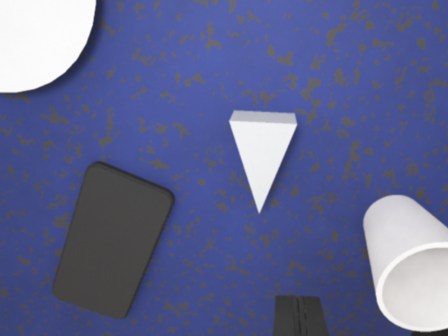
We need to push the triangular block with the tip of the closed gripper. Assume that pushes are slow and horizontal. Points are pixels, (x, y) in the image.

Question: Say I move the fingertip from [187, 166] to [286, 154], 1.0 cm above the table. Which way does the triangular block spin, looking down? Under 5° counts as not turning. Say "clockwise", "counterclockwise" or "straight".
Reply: counterclockwise
